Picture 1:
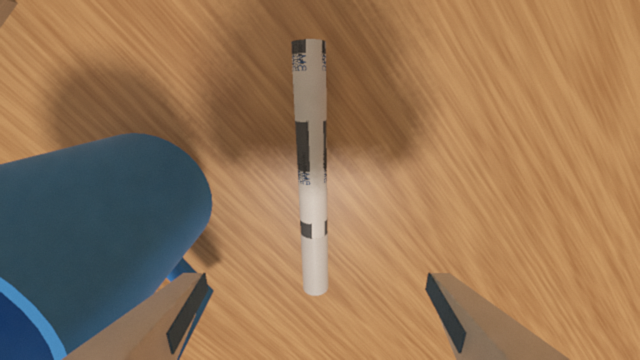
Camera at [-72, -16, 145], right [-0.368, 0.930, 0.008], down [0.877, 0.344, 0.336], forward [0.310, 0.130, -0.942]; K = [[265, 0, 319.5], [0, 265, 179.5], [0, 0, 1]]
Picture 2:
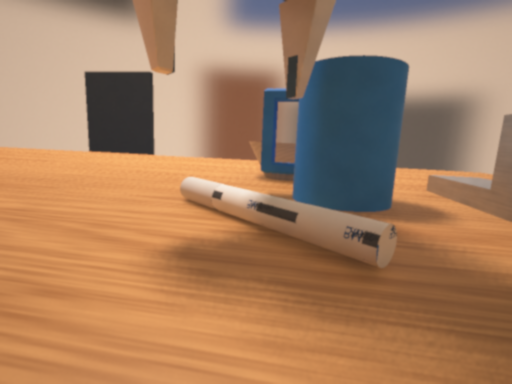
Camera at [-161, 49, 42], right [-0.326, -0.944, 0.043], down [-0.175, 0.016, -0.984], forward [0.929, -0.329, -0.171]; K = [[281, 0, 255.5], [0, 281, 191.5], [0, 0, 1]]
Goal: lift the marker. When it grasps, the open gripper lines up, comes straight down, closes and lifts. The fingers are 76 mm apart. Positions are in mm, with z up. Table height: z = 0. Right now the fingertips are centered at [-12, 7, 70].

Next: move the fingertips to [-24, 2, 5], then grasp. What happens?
It's held firmly, and lifts cleanly.
